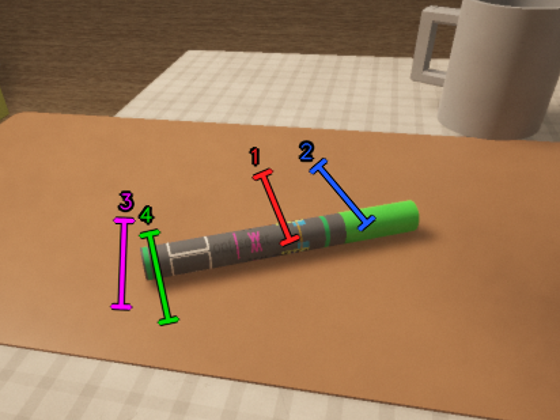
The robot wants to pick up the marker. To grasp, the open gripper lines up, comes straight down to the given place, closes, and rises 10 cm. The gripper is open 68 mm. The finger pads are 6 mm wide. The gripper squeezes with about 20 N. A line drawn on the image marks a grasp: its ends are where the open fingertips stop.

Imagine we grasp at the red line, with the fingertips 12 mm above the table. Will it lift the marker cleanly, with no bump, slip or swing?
No
